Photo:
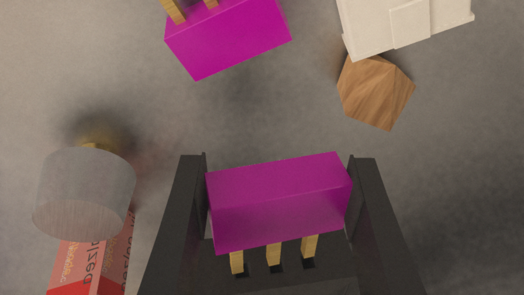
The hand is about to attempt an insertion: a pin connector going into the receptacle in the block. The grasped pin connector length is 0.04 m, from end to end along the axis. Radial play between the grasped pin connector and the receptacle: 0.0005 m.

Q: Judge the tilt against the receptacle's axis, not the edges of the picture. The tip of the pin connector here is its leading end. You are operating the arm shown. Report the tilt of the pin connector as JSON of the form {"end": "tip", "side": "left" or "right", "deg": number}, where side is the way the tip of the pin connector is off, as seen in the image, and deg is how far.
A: {"end": "tip", "side": "right", "deg": 12}
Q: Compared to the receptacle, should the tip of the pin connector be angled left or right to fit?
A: Left.
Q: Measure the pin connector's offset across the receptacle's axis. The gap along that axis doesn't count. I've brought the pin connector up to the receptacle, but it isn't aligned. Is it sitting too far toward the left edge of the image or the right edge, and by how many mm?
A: The left edge, 3 mm
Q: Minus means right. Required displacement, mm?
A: -3 mm
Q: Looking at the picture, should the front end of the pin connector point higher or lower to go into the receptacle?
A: higher
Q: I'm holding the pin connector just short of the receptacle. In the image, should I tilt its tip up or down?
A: Up
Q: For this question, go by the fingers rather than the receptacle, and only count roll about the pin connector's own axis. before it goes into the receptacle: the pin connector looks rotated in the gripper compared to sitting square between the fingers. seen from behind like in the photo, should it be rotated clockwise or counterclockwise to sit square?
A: clockwise
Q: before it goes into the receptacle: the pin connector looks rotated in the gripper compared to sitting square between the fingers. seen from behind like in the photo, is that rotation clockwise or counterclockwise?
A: counterclockwise
